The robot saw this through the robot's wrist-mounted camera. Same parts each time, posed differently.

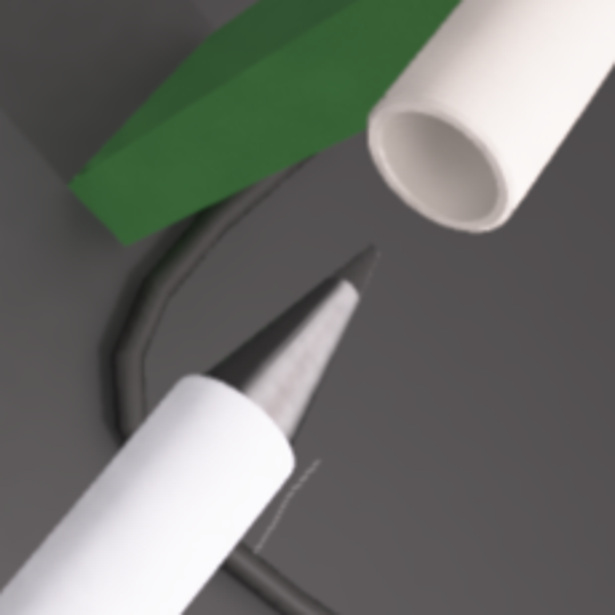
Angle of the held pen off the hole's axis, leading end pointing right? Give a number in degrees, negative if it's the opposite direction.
0
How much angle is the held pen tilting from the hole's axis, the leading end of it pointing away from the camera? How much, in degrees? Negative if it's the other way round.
0

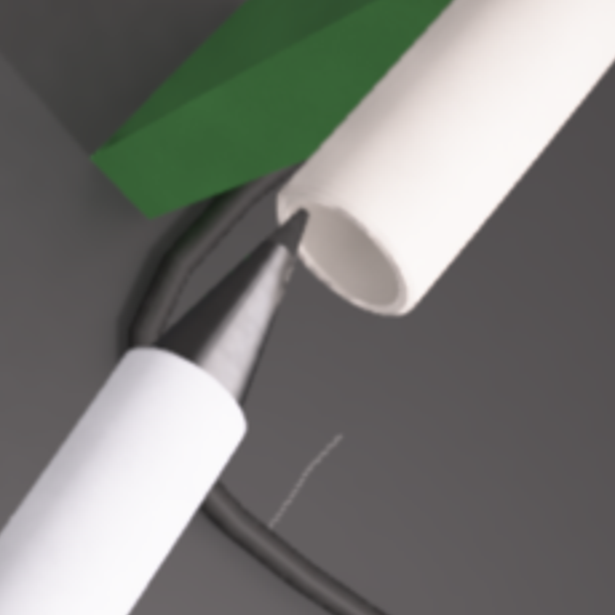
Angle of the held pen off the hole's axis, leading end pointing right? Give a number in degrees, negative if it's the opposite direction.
-7
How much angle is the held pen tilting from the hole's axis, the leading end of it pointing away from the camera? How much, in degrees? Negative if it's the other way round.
10
